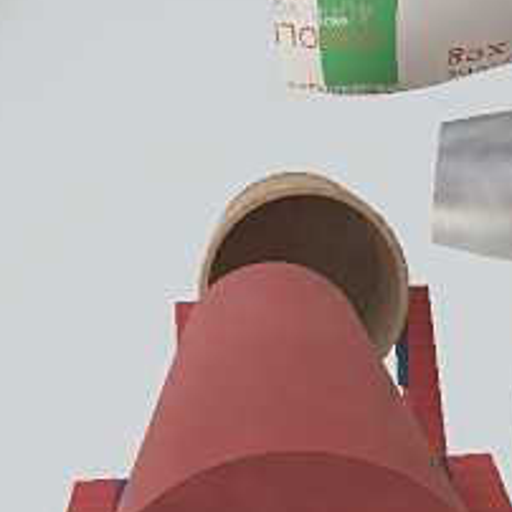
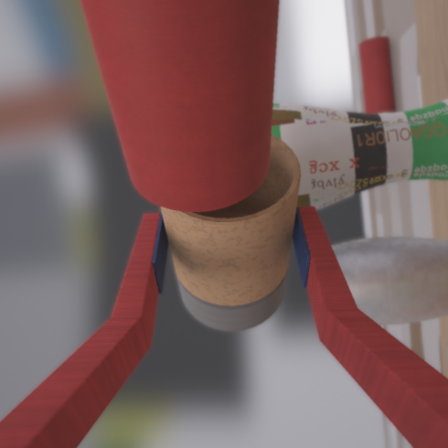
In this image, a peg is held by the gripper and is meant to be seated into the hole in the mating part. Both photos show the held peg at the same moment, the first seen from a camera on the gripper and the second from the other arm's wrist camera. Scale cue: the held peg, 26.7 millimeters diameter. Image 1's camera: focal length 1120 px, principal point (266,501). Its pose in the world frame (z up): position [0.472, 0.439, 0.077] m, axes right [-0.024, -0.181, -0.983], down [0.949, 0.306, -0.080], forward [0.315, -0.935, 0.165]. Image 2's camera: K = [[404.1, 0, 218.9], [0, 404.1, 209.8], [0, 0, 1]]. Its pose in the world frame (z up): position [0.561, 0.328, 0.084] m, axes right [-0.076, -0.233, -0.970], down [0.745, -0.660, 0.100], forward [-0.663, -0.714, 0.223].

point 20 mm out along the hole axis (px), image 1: (309,314)
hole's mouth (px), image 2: (227,167)
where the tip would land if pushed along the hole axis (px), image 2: (202,192)
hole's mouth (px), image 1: (303,293)
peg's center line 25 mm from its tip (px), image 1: (276,393)
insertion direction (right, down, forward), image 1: [-0.01, -0.32, 0.95]
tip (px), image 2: (199,160)
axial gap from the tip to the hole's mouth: 8.9 mm
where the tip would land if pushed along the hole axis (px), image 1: (272,344)
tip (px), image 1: (273,355)
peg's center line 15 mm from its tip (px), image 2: (191,90)

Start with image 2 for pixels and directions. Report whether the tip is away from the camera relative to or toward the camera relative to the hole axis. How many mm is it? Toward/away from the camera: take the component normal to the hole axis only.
7.1 mm toward

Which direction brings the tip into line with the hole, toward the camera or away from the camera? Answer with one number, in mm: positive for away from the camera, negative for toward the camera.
7.1
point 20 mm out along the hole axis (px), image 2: (223,86)
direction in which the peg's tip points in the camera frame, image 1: [-0.01, -0.31, 0.95]

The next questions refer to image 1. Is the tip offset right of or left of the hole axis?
left

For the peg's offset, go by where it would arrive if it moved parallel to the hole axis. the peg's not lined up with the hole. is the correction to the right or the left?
to the right
